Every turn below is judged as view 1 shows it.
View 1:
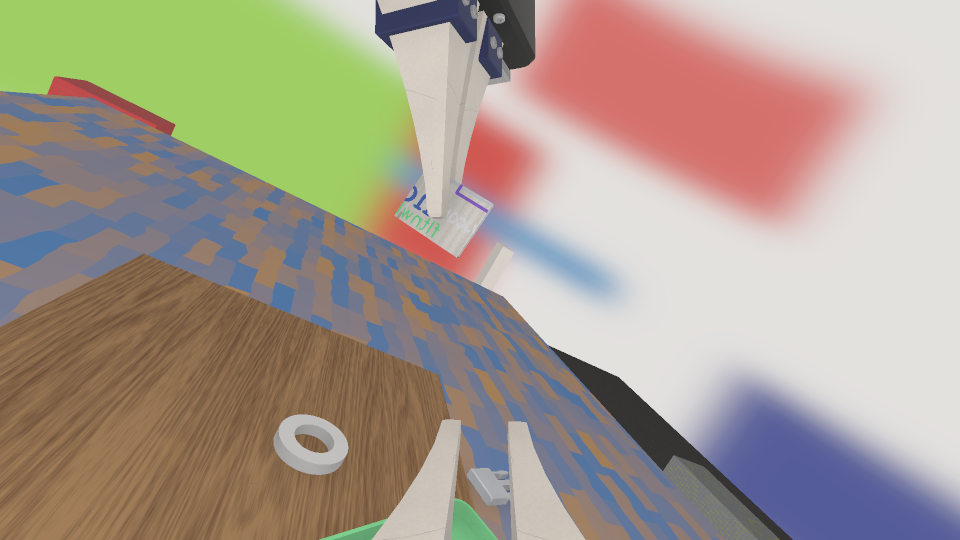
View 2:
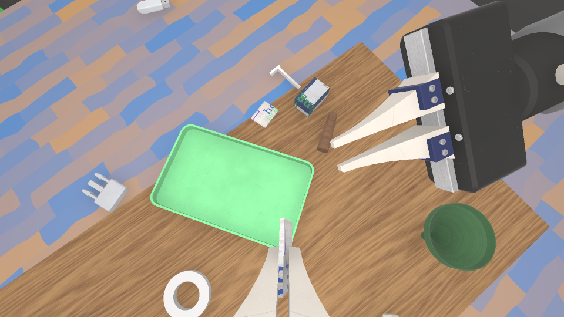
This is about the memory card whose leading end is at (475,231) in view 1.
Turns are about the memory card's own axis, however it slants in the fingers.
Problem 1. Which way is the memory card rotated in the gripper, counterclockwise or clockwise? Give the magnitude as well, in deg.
9° clockwise
